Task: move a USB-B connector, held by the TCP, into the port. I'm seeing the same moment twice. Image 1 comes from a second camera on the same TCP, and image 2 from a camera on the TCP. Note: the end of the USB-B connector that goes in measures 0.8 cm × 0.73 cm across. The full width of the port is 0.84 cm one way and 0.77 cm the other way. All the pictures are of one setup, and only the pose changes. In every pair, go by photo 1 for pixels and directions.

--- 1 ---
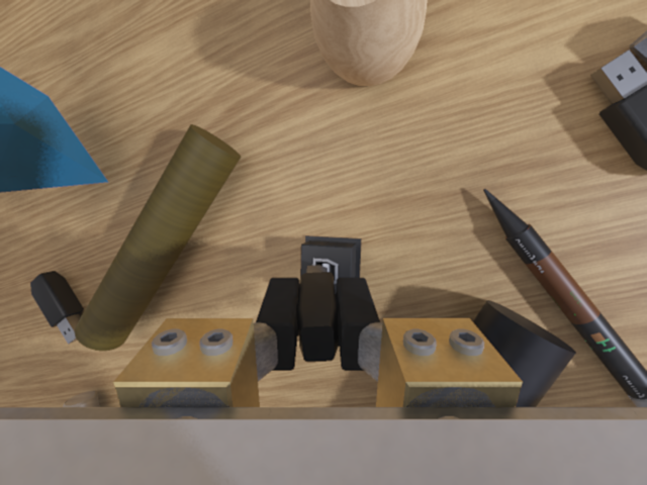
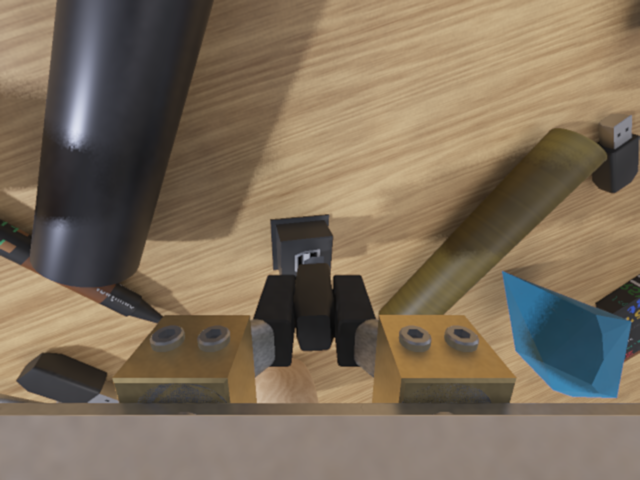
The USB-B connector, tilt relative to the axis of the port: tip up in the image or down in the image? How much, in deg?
13.1 deg up

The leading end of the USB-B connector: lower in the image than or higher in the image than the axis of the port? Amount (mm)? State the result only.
0.2 mm lower
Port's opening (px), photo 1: (325, 272)
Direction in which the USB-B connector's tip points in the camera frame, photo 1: [0.00, -0.31, 0.95]

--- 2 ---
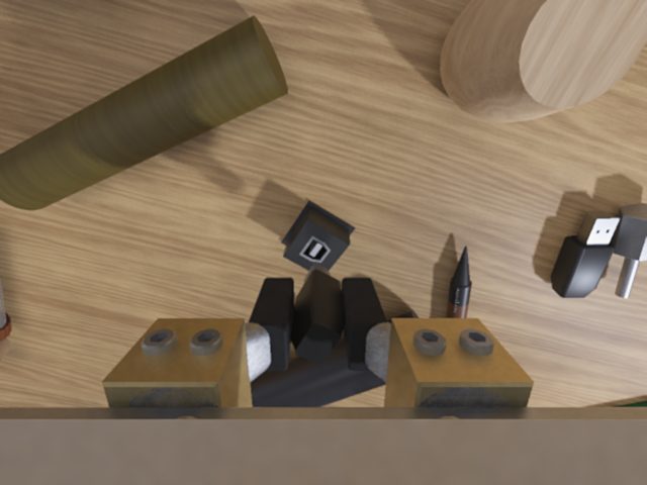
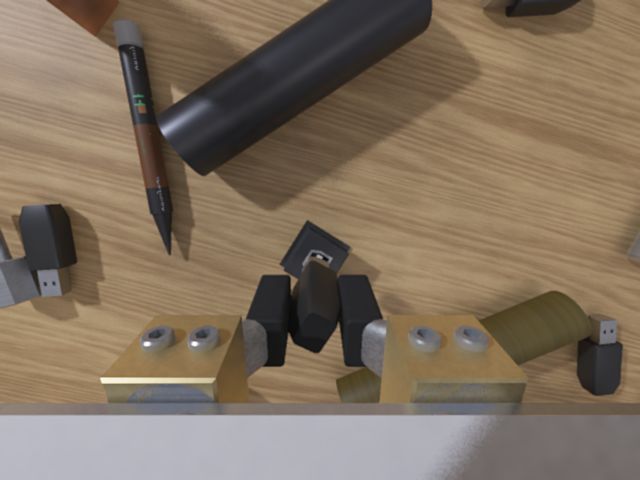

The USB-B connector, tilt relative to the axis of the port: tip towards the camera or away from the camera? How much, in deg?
10.2 deg away

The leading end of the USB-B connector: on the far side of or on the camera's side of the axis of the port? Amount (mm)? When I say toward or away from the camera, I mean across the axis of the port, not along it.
1.8 mm to the far side
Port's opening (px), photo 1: (315, 251)
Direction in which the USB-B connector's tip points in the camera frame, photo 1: [0.00, -0.31, 0.95]

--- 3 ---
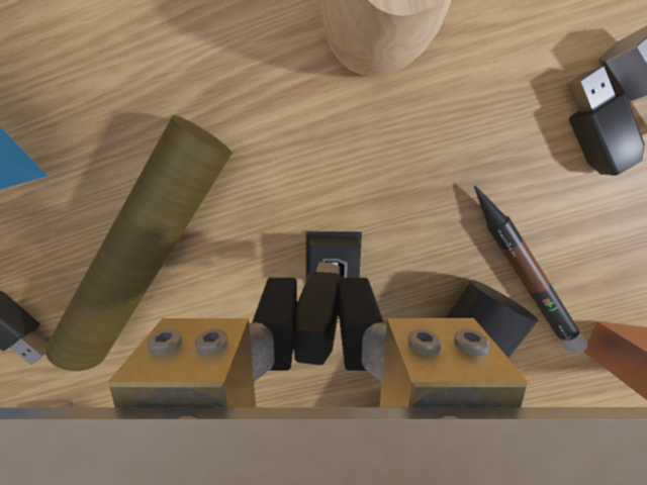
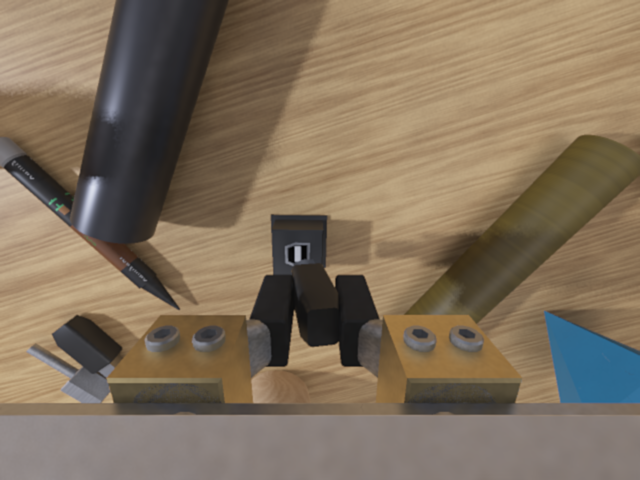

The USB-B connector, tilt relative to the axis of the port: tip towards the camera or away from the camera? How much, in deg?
4.6 deg towards

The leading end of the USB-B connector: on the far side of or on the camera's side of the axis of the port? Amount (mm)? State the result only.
3.0 mm to the camera's side
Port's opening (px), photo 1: (334, 270)
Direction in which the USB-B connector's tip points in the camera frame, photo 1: [0.16, -0.37, 0.92]
